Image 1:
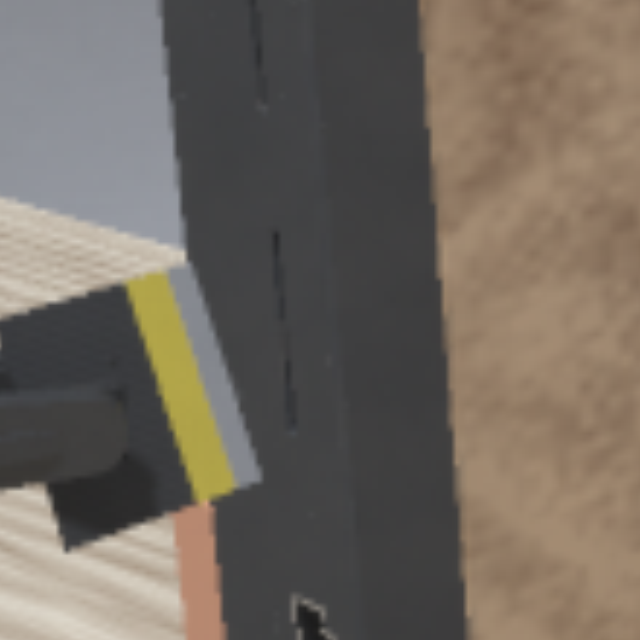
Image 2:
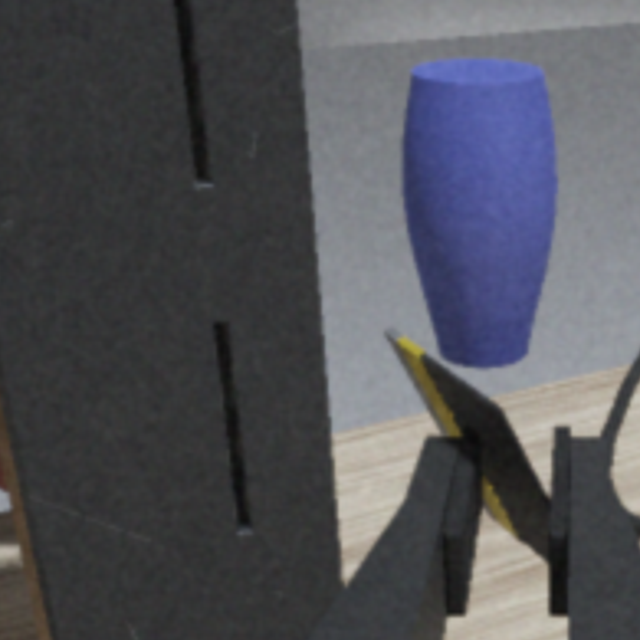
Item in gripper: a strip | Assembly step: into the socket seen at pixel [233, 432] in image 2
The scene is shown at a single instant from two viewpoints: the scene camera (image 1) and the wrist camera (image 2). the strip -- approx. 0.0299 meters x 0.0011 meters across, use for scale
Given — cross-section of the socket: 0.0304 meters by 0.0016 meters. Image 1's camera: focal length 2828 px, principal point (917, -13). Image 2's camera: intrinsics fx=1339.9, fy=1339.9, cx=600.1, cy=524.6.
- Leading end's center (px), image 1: (224, 371)
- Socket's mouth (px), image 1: (282, 331)
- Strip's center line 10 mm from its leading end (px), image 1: (159, 392)
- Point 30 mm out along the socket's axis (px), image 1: (88, 393)
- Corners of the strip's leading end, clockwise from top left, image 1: (187, 264), (191, 263), (261, 478), (257, 479)
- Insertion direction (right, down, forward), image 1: [0.72, -0.19, 0.66]
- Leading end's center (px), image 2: (440, 424)
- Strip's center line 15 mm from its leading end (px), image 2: (495, 468)
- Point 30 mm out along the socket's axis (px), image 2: (287, 534)
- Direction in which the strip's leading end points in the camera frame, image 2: [-0.52, -0.39, 0.76]
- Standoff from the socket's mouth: 2.14 cm
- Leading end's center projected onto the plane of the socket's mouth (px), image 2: (389, 363)
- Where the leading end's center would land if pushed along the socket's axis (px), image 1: (364, 326)

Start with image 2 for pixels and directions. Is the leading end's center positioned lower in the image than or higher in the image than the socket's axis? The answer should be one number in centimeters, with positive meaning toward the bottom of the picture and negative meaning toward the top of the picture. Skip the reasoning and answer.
-0.59

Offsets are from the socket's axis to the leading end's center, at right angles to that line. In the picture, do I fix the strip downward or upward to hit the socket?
Fix it downward in the picture.

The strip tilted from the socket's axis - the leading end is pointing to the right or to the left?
Left

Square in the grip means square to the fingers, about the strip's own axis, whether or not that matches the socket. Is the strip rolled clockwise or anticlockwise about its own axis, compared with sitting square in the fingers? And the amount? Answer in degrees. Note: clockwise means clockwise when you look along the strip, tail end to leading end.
Anticlockwise, 25.3°

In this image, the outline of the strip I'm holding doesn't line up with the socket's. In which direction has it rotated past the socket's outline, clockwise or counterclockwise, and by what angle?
Counterclockwise, 24.8°.

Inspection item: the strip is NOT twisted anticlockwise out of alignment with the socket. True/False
False

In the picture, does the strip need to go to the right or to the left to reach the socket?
It needs to go to the left.

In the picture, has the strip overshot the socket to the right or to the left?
It has overshot to the right.

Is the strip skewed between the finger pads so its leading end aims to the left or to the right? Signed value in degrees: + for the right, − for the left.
-30.4

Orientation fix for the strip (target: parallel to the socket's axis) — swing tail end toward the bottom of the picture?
Yes
